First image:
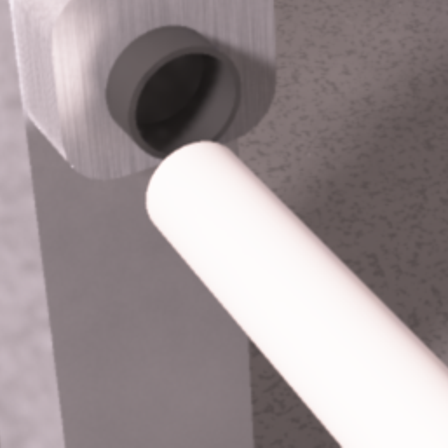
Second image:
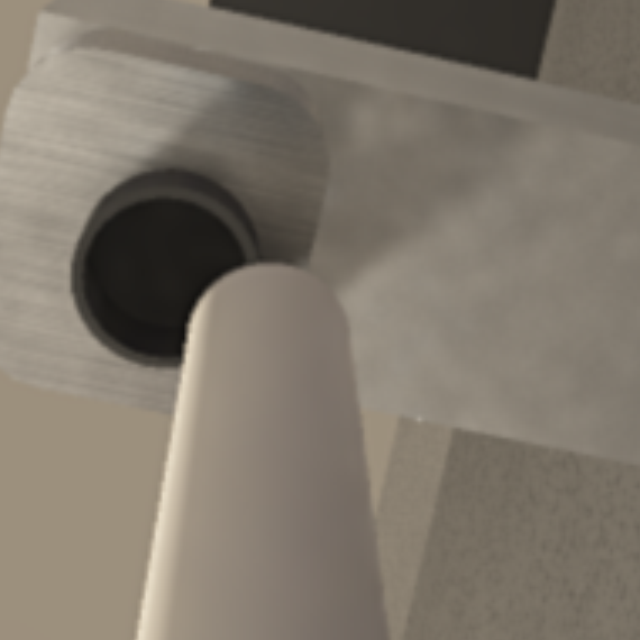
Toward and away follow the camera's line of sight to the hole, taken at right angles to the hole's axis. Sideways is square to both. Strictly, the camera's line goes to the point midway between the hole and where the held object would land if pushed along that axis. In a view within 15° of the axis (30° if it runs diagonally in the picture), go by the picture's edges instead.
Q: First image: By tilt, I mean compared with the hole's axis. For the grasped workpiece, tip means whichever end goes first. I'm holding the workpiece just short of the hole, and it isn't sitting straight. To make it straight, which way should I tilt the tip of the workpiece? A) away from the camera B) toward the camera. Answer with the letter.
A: B

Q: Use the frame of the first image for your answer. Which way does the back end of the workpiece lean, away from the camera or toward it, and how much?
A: Toward the camera, 1.6 degrees.

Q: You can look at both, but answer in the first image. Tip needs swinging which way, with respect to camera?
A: Toward the camera.

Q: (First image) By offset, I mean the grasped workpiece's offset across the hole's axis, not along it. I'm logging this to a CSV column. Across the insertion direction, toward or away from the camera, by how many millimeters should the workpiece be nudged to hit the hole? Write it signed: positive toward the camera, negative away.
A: 8.7

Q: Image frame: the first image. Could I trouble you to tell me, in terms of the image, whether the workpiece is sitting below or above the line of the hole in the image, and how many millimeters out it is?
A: Below, 9.0 mm
